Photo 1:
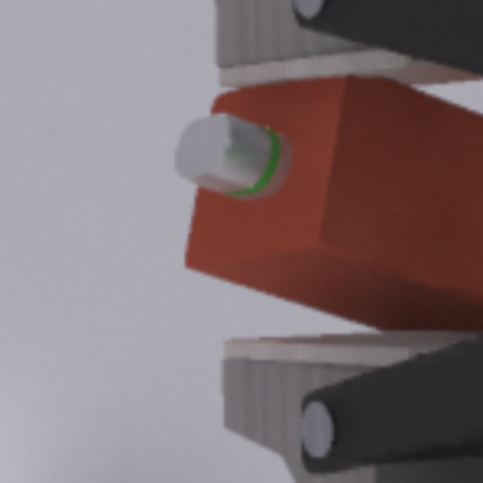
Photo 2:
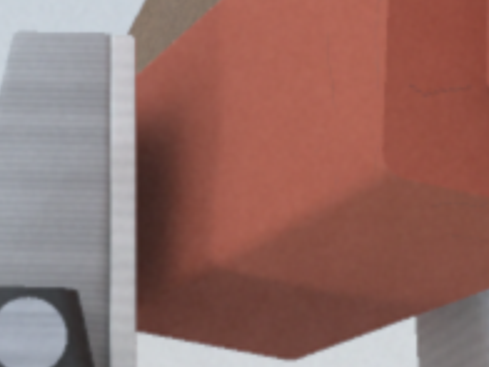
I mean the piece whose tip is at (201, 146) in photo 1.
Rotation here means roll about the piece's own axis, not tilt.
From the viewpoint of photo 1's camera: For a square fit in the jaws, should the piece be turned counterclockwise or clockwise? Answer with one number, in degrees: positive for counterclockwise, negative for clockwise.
-5.8

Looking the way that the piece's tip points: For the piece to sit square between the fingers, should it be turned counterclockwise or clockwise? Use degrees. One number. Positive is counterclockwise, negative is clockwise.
+5.8

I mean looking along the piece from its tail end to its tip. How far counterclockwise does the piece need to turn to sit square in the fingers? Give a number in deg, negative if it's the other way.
+5.8
